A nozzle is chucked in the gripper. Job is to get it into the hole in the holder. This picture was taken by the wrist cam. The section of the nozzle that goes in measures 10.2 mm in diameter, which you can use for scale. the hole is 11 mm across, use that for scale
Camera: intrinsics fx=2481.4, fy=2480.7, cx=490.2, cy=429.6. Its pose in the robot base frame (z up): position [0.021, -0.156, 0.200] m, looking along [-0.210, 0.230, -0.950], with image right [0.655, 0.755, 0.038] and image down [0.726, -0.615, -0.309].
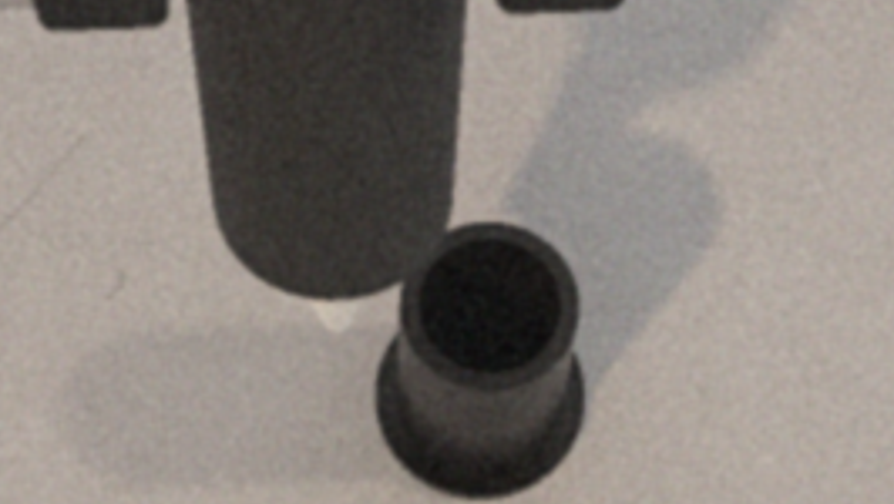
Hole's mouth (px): [489, 305]
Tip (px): [337, 318]
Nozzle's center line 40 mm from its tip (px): [328, 49]
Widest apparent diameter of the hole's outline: 144 px
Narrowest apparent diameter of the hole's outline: 133 px
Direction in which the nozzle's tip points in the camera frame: [-0.05, 0.36, 0.93]
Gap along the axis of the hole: 2.2 mm
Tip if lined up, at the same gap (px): [490, 294]
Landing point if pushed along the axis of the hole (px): [337, 329]
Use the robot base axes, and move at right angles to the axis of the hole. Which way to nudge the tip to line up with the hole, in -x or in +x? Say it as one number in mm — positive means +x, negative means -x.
6.0
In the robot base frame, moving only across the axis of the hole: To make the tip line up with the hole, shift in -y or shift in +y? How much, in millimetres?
+y, 10.1 mm
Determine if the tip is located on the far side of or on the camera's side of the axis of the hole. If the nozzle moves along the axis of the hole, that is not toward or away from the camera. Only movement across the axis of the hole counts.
Camera's side
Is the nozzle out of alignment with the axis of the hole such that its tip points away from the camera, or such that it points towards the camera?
Towards
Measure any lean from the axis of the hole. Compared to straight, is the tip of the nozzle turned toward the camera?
Yes
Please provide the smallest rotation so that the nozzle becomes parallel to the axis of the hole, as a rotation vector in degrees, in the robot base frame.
[3, 2, 0]
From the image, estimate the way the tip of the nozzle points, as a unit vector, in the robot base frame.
[0.04, -0.04, -1.00]
